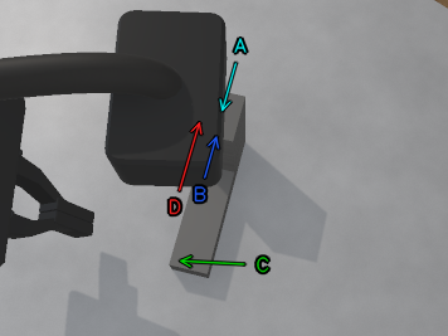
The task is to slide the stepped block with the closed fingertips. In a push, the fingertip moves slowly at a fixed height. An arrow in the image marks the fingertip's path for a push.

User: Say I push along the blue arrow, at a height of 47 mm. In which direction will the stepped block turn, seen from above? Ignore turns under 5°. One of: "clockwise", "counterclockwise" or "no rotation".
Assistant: no rotation
